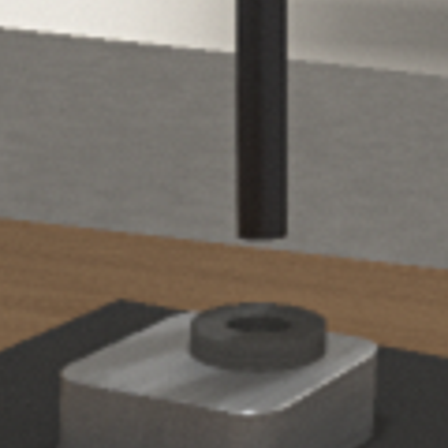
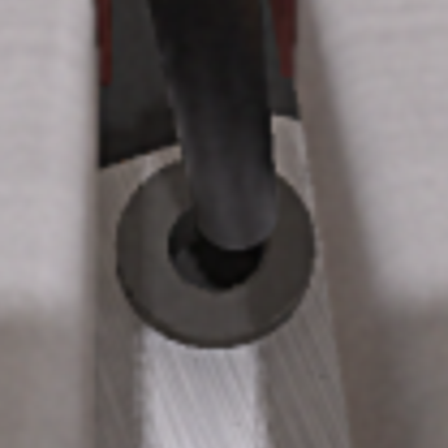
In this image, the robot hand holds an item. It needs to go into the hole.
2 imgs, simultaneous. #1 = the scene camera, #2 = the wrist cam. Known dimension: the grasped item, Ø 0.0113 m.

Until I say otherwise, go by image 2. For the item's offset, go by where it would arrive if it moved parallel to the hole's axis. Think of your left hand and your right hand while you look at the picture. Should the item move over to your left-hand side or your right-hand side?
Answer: It should move over to the left-hand side.
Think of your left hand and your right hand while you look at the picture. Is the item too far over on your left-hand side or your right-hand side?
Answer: It's too far over on the right-hand side.
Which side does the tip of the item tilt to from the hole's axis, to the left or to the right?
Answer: Right
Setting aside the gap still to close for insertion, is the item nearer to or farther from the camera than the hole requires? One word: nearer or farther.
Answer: nearer
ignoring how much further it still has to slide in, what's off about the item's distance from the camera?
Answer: it's too close
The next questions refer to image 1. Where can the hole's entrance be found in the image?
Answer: (259, 321)
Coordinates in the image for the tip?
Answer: (262, 235)
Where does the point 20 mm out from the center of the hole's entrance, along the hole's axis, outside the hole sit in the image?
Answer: (264, 237)
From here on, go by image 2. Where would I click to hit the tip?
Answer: (236, 211)
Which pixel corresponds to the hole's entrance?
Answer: (216, 243)
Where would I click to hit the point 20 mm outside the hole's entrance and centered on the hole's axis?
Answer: (220, 198)
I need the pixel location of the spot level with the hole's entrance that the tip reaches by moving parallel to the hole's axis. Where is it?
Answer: (231, 258)
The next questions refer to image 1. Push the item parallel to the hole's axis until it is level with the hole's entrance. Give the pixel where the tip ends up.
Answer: (257, 326)
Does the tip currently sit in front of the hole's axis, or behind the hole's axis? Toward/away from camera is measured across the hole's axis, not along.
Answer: In front
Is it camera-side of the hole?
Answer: Yes.
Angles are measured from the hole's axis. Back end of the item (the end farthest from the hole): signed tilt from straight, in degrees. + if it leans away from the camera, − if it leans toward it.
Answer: 4.2°
